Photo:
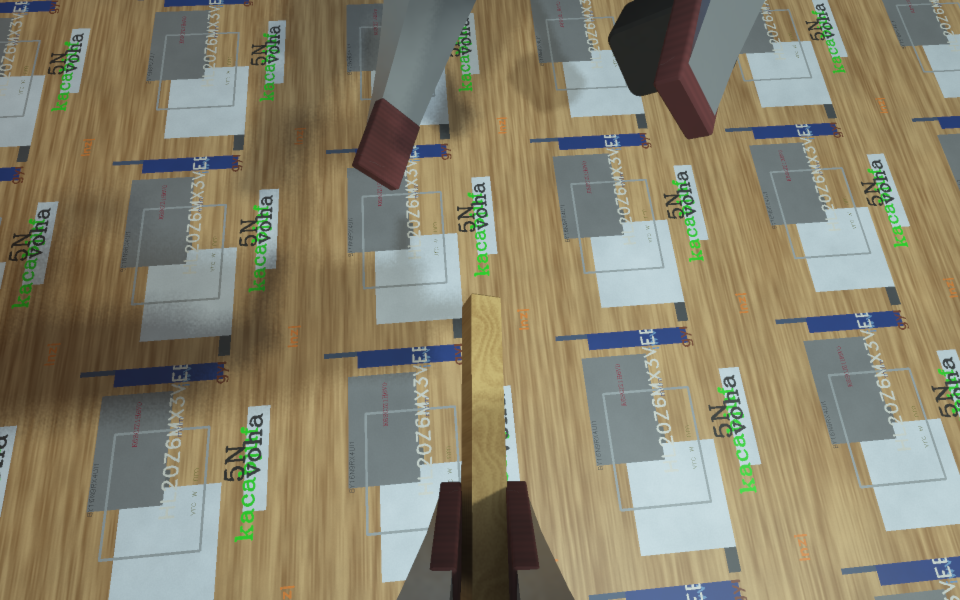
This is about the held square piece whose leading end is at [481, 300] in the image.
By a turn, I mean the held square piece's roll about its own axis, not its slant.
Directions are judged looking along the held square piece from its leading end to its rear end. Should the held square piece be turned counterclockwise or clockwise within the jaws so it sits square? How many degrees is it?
19.6° clockwise
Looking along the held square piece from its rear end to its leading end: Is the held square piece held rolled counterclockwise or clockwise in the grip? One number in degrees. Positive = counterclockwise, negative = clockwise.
-19.6
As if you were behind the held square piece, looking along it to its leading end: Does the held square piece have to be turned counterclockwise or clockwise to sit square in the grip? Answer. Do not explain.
counterclockwise
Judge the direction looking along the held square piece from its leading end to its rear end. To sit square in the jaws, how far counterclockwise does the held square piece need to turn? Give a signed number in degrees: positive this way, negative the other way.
-19.6
